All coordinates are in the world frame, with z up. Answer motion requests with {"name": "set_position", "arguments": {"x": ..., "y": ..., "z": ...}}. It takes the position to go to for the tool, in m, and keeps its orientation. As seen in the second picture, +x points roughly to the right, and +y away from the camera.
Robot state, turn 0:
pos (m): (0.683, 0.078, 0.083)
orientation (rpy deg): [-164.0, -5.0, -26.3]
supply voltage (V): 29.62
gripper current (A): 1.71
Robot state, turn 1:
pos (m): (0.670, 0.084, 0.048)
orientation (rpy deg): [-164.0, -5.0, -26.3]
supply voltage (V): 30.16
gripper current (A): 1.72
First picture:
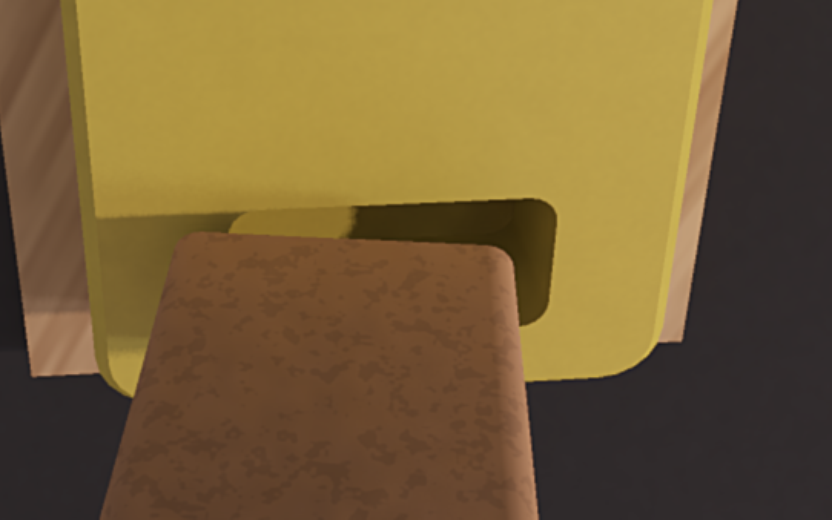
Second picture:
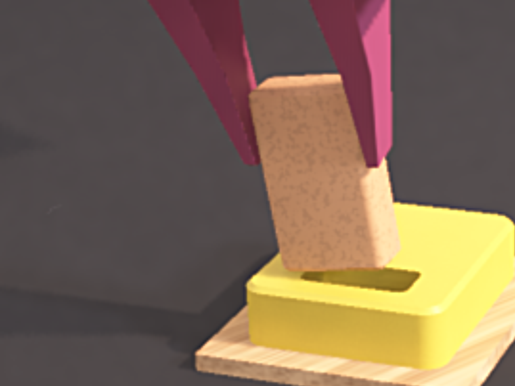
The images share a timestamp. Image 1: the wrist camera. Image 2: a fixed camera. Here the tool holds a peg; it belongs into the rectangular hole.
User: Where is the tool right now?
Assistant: (0.670, 0.084, 0.048)

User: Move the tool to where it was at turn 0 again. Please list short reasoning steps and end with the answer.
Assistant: Now at (0.670, 0.084, 0.048)
Move by (0.013, -0.006, 0.035)
x: 0.670 + 0.013 = 0.683
y: 0.084 - 0.006 = 0.078
z: 0.048 + 0.035 = 0.083
So: {"name": "set_position", "arguments": {"x": 0.683, "y": 0.078, "z": 0.083}}
